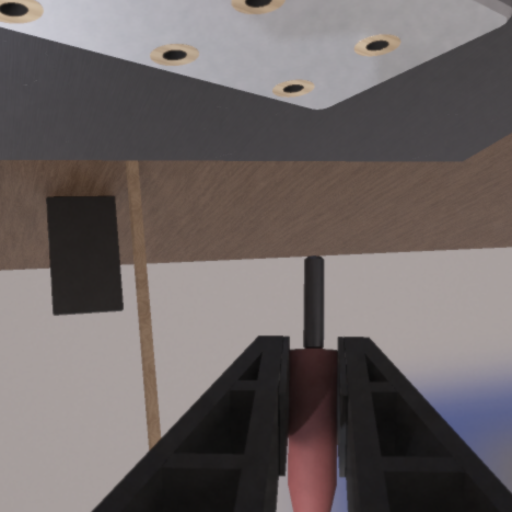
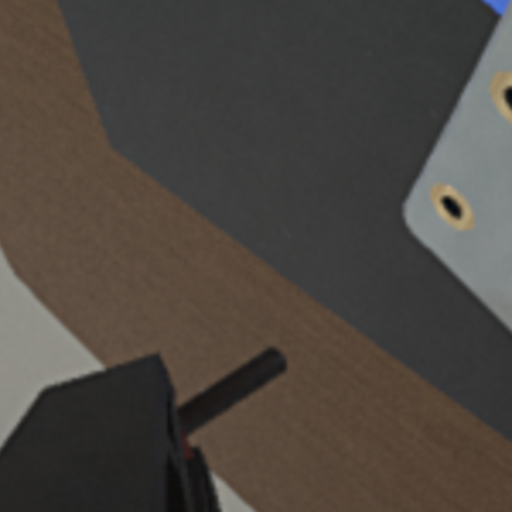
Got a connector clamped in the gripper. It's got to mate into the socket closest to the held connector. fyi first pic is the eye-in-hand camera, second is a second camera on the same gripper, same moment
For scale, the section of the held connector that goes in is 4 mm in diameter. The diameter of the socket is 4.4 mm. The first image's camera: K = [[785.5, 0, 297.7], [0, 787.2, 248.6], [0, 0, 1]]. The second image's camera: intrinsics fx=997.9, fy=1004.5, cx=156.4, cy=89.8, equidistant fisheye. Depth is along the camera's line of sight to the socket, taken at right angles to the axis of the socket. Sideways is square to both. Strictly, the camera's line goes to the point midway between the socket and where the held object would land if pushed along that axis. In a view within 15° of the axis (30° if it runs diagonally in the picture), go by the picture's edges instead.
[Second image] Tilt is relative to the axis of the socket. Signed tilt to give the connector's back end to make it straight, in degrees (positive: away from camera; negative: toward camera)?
+4°

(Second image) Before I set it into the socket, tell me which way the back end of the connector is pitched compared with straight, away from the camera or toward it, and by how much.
Toward the camera by 4°

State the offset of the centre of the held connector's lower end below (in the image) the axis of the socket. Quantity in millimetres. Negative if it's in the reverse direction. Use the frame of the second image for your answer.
-0.4

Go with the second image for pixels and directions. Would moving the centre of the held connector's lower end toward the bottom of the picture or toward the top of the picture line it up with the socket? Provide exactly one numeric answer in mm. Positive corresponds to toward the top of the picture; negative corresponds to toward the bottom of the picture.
-0.4

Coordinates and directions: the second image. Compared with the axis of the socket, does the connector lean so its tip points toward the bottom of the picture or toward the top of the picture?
Down

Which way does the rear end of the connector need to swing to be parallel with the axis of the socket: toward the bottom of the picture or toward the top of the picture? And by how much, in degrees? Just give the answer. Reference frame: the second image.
Down, 6°
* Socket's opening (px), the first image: (293, 88)
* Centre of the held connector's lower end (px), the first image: (314, 256)
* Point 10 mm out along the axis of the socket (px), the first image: (299, 135)
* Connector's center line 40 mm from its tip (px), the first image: (312, 469)
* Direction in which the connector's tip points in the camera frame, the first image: [0.01, -0.98, 0.19]
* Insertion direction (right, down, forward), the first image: [-0.12, -0.97, 0.19]
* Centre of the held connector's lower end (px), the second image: (280, 357)
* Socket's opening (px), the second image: (452, 207)
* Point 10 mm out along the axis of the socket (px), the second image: (407, 248)
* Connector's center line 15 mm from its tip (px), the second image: (190, 416)
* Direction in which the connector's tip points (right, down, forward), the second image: [0.82, -0.42, 0.39]
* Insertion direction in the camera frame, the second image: [0.76, -0.53, 0.36]
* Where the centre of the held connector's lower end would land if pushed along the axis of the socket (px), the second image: (448, 206)
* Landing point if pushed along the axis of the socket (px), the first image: (293, 89)
